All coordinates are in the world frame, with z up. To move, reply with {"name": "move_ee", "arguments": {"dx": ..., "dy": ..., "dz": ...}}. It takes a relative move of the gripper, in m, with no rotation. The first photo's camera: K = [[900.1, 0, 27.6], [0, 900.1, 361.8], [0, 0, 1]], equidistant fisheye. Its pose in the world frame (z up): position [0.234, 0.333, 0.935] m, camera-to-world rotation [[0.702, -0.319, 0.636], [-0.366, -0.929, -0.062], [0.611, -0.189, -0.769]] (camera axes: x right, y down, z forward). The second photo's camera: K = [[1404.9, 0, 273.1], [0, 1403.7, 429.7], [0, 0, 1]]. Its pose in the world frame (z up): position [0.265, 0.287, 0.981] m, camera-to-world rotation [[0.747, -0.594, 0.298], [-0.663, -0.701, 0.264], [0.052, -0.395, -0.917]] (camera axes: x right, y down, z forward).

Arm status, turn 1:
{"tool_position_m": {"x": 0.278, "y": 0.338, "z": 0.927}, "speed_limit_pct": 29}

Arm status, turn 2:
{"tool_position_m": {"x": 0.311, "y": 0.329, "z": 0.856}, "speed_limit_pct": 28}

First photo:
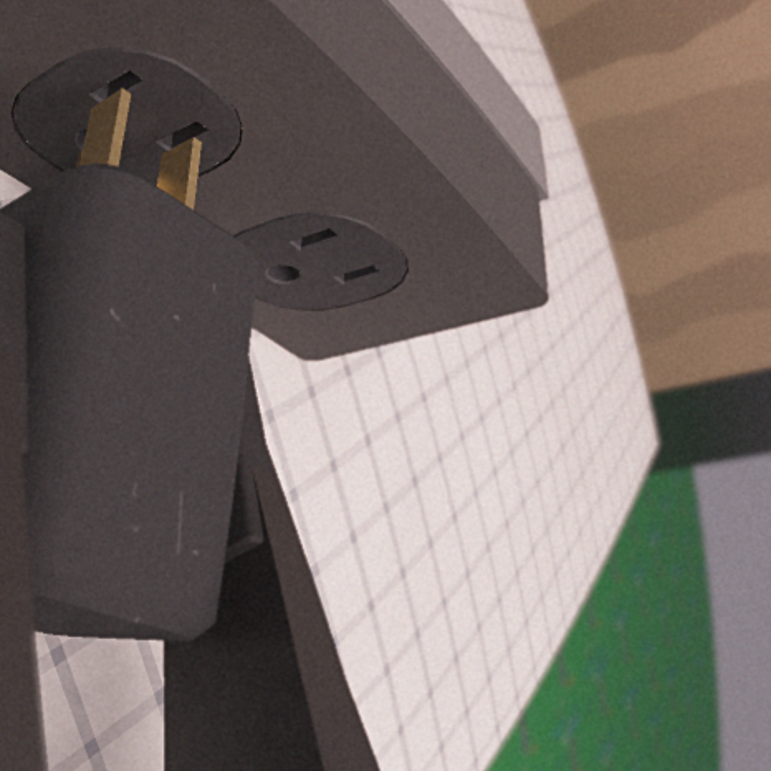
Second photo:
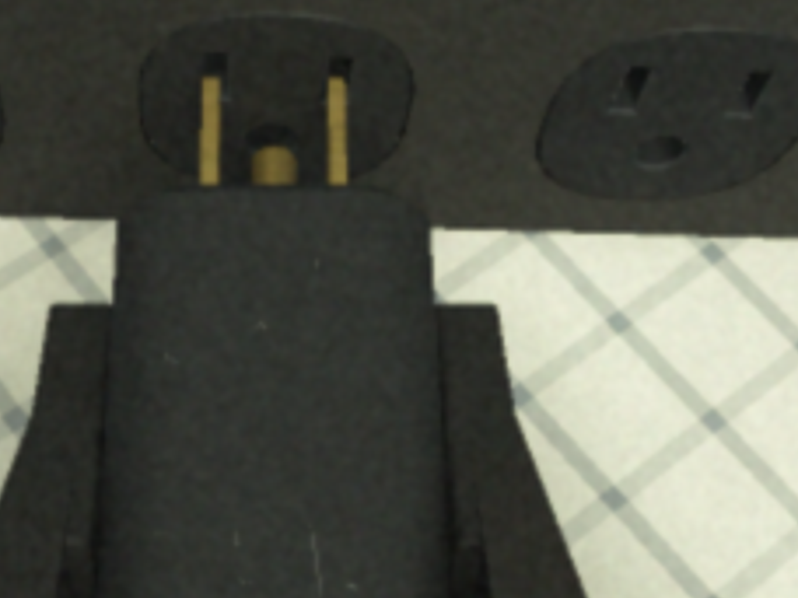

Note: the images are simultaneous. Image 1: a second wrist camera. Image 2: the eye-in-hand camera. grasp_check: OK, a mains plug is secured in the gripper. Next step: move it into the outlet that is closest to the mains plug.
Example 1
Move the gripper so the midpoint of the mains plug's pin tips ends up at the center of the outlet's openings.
{"name": "move_ee", "arguments": {"dx": 0.001, "dy": 0.001, "dz": 0.000}}
